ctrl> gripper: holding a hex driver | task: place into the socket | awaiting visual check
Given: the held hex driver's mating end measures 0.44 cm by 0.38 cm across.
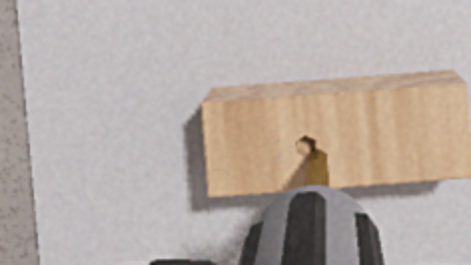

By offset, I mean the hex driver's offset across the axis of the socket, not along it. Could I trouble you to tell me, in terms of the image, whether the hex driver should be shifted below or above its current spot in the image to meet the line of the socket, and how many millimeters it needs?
Above, 2 mm
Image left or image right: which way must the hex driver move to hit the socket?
Image left
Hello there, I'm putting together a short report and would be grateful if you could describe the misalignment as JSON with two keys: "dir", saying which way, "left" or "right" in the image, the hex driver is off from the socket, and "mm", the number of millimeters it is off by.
{"dir": "right", "mm": 2}
